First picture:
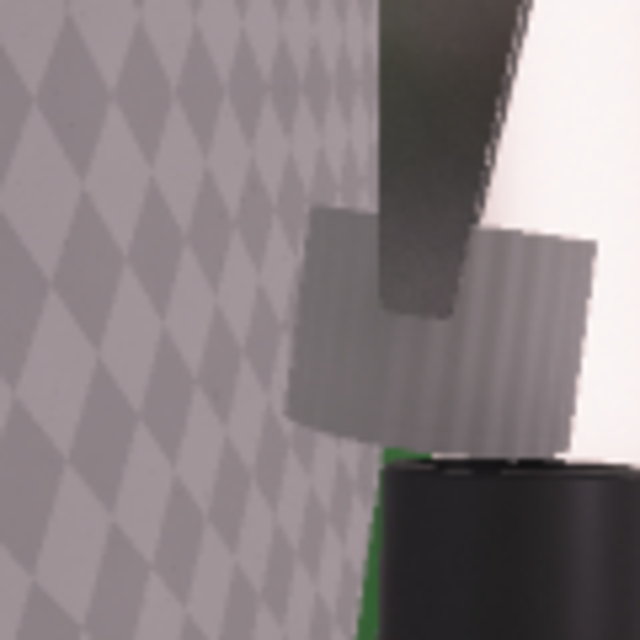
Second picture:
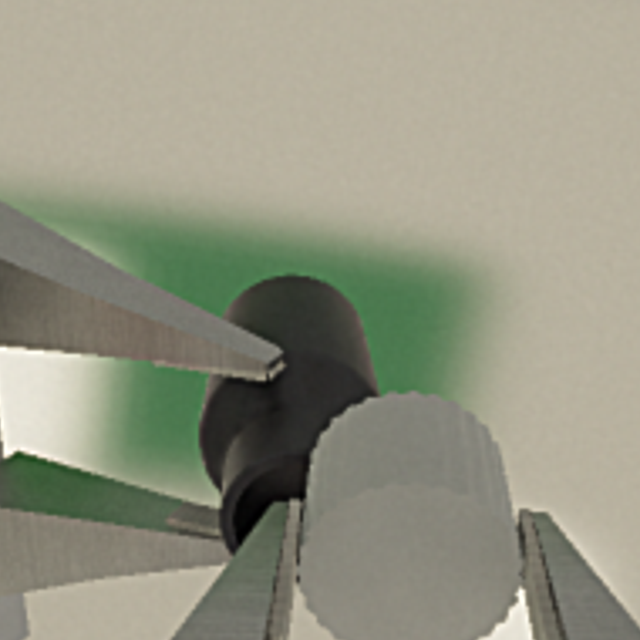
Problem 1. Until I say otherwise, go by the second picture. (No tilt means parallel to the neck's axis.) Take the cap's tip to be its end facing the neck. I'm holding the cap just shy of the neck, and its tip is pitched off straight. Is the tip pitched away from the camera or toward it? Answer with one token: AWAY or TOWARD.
TOWARD

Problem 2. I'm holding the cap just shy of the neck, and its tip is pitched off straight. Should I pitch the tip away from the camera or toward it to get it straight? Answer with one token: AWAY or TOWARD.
AWAY

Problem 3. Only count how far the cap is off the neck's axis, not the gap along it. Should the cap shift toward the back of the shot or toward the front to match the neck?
Toward the back

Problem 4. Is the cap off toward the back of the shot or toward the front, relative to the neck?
Toward the front

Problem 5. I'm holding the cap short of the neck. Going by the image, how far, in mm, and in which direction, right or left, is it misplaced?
18.6 mm, right

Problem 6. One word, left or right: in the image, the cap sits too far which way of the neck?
right

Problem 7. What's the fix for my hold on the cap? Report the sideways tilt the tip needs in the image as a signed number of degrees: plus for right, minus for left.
-7°

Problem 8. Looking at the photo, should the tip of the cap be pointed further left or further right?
It should be pointed further left.
